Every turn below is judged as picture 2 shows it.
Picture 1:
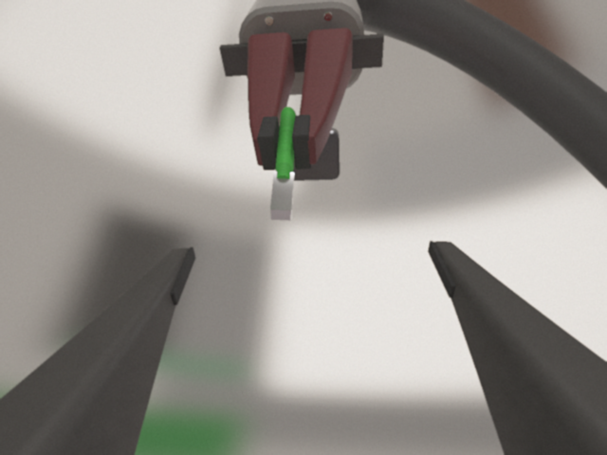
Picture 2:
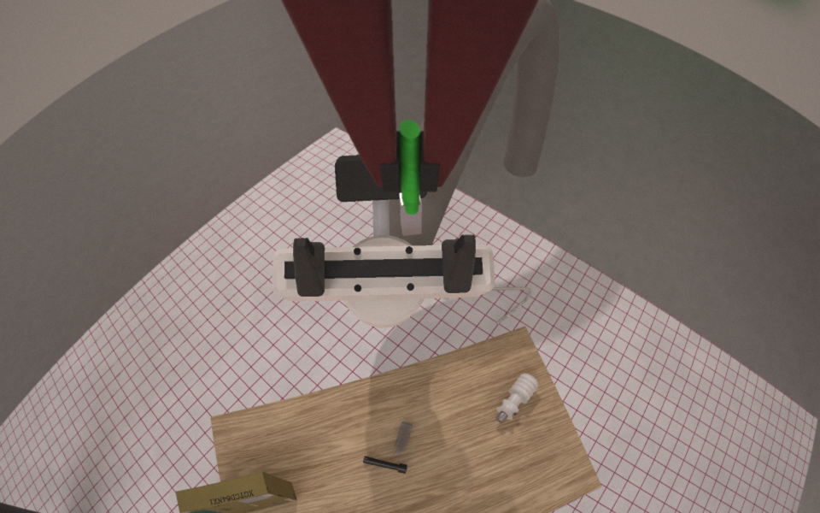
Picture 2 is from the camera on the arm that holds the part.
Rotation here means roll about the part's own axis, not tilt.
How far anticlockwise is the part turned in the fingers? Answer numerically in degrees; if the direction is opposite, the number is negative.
8
